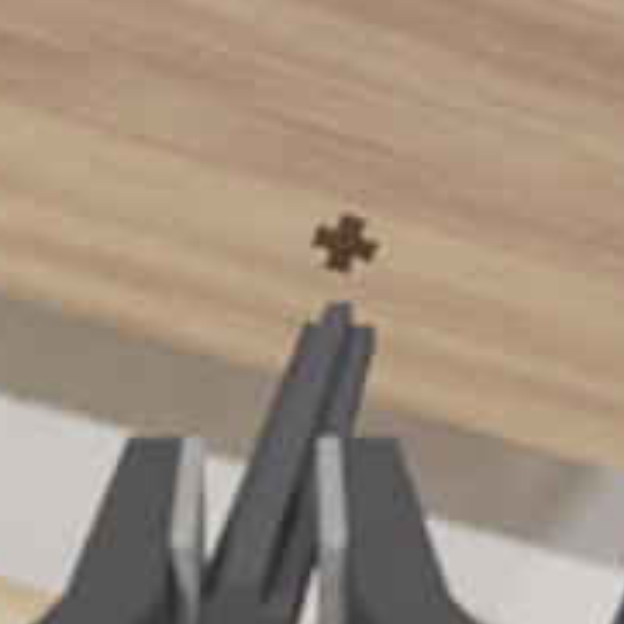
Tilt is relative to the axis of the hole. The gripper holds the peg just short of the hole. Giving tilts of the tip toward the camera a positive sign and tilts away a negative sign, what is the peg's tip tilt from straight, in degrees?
-2°
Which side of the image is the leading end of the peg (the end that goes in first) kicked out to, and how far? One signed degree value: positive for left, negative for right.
-8°
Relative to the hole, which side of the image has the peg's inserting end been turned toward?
Right
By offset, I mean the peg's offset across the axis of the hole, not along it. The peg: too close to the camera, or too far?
Too close
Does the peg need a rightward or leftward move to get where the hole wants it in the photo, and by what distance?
Rightward, 1 mm
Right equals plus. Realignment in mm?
1 mm
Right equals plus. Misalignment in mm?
-1 mm
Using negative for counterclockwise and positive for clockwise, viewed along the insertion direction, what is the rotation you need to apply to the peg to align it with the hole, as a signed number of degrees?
+17°
